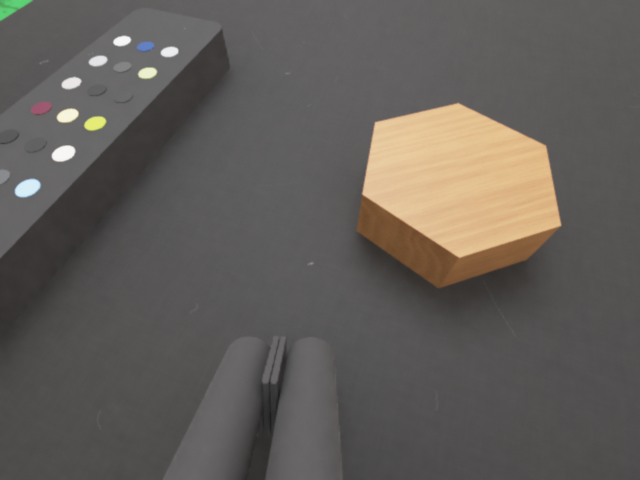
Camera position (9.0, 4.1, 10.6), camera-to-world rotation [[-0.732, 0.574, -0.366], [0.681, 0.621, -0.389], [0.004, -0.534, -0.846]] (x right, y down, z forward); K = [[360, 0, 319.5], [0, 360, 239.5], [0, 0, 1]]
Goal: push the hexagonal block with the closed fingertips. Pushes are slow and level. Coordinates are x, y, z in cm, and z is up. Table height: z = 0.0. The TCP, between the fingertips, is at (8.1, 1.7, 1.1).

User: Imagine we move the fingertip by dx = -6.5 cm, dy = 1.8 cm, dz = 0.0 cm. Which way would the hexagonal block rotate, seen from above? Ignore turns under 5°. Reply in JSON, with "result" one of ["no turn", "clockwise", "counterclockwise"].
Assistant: {"result": "counterclockwise"}
